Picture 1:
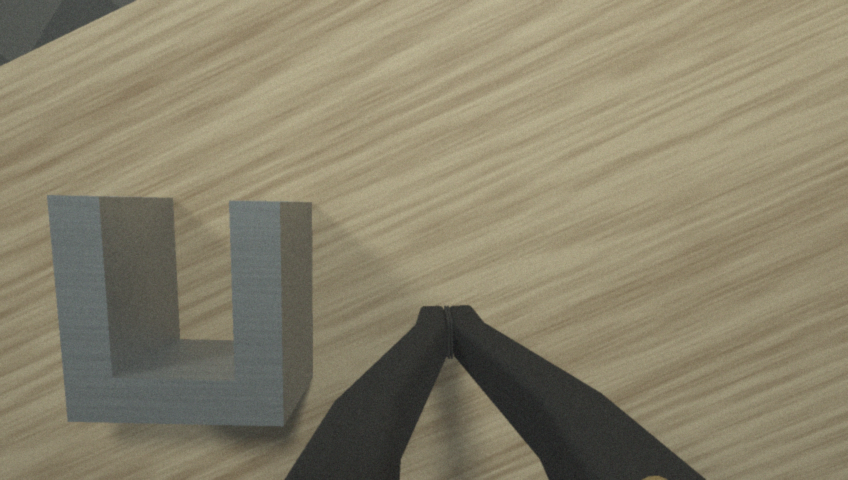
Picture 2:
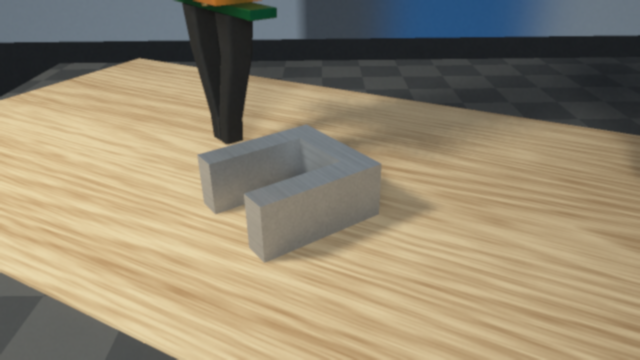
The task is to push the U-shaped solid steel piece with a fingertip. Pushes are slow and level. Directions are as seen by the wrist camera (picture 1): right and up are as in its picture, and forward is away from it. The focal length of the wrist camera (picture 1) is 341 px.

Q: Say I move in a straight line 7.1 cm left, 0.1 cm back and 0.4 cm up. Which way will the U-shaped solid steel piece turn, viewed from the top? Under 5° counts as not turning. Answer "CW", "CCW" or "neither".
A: neither

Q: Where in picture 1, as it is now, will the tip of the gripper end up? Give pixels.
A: (270, 314)
